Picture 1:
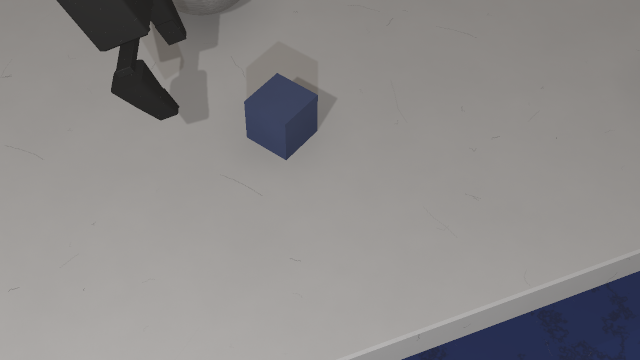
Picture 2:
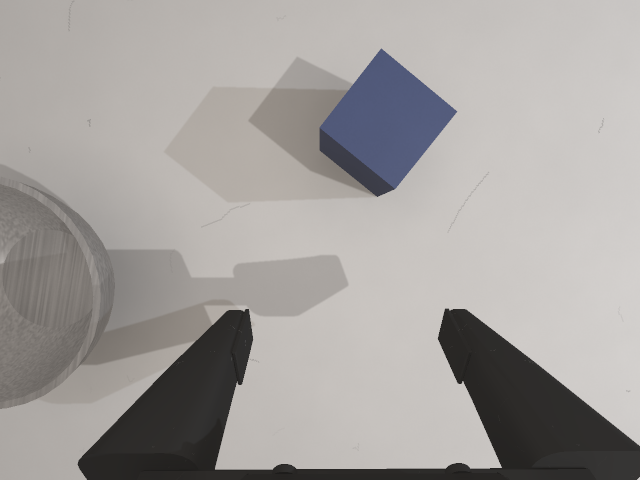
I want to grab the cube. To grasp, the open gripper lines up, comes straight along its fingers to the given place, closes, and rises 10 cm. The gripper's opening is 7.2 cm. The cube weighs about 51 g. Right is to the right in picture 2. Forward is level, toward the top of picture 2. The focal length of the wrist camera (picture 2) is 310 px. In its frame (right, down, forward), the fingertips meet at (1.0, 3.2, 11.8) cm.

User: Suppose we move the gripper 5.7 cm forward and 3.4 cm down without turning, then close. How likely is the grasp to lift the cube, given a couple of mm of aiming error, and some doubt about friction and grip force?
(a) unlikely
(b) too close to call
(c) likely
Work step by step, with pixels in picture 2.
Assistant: Open fingertips: (265, 183) and (416, 183)
Their height above the table: 1.3 cm
Way in: clear.
The fingers overlap it by 2.5 cm from their tips.
They meet a corner or a slope.
That's too steep for friction to hold.
Answer: a

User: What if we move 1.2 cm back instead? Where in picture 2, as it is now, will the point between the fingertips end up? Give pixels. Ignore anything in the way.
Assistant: (346, 355)

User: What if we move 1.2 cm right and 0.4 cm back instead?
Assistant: (378, 333)
